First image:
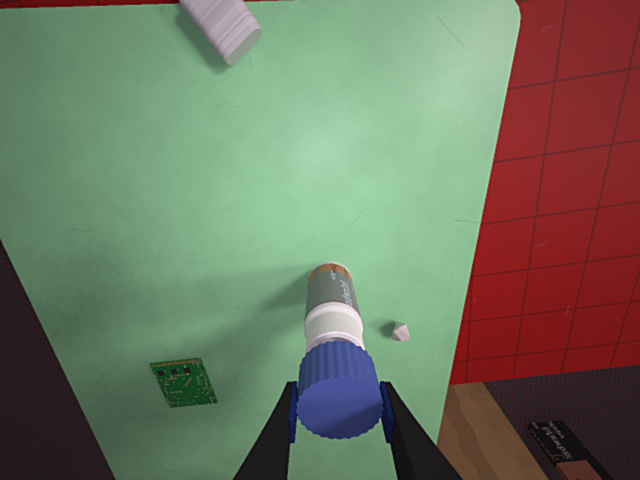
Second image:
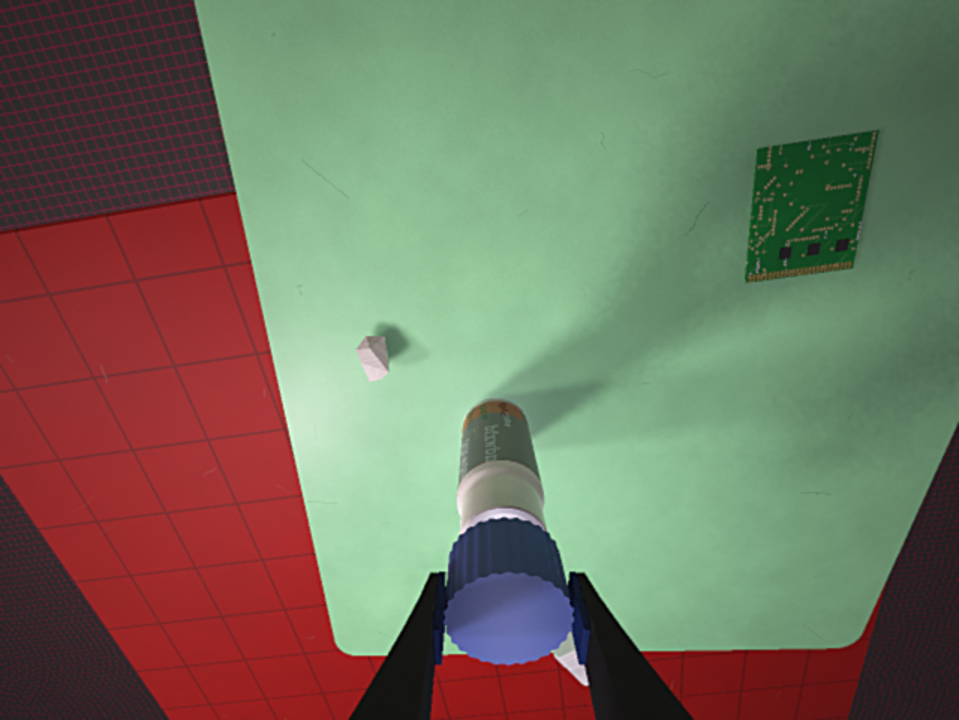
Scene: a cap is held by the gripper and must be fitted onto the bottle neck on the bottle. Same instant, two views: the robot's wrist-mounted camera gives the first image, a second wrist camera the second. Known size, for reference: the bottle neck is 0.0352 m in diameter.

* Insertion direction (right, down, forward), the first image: [0.00, -0.35, 0.94]
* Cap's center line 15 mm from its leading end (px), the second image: [507, 598]
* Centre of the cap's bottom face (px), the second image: [504, 561]
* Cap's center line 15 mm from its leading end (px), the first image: [338, 395]
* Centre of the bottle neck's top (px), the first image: [335, 357]
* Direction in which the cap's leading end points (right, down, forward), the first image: [0.00, -0.35, 0.94]
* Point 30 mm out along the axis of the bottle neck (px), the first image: [338, 405]
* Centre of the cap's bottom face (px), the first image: [336, 370]
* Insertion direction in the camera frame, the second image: [0.00, -0.35, 0.94]
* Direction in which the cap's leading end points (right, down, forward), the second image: [0.00, -0.35, 0.94]
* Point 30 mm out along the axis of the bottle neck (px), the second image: [509, 616]
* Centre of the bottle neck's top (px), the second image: [503, 542]
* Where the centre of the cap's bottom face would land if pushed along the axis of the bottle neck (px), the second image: [503, 541]
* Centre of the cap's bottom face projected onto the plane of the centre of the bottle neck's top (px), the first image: [335, 357]
